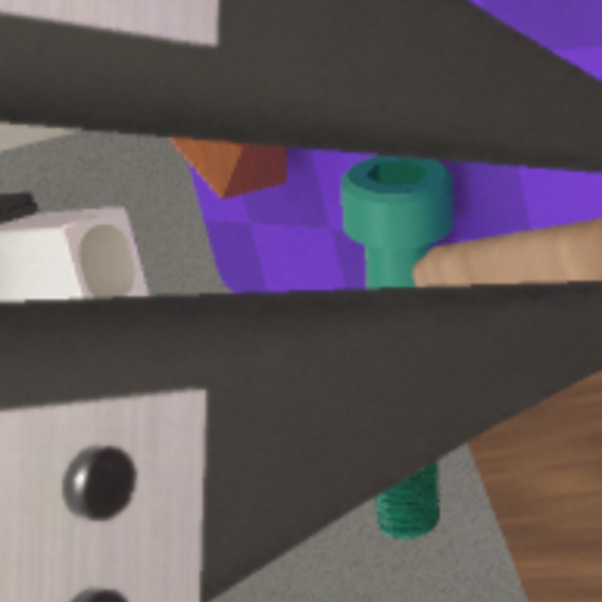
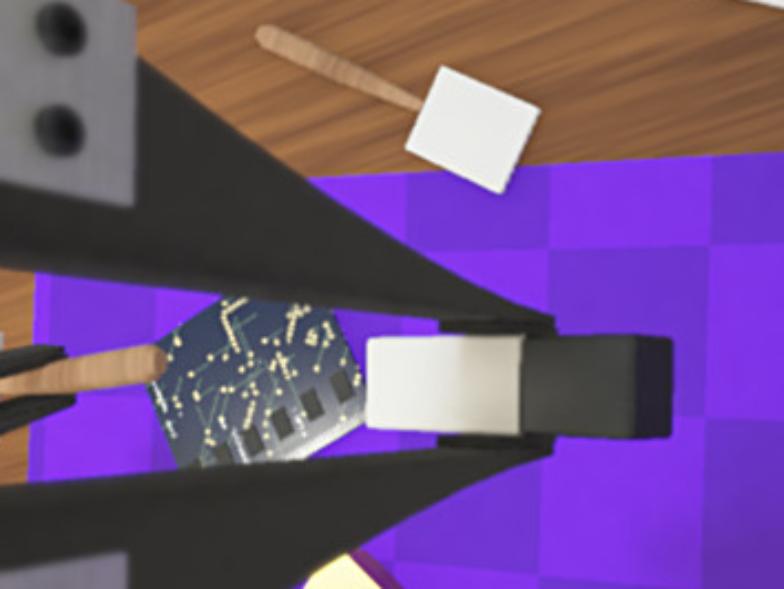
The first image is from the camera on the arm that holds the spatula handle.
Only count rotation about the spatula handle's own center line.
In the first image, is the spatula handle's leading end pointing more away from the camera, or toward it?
away

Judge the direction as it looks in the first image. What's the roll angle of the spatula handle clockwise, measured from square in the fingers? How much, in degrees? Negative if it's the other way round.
-20.5

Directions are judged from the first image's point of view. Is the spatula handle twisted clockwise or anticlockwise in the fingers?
anticlockwise
